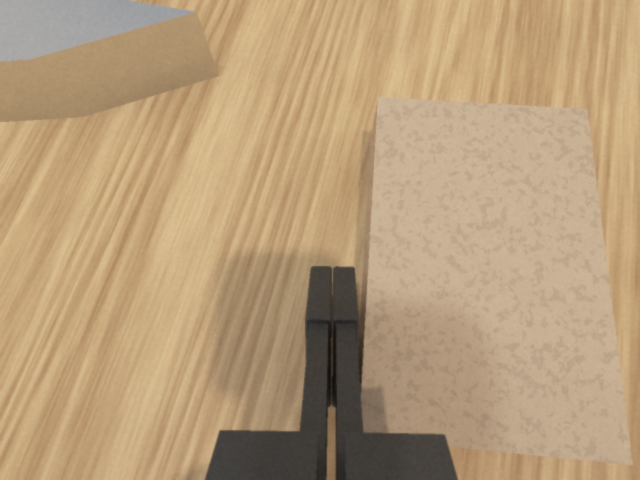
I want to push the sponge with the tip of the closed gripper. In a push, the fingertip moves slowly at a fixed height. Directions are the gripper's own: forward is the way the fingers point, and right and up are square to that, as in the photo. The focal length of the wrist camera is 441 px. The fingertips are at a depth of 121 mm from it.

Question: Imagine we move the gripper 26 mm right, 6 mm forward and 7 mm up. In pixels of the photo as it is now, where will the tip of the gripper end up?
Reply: (424, 275)

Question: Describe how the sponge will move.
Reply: It slides along with almost no turn.
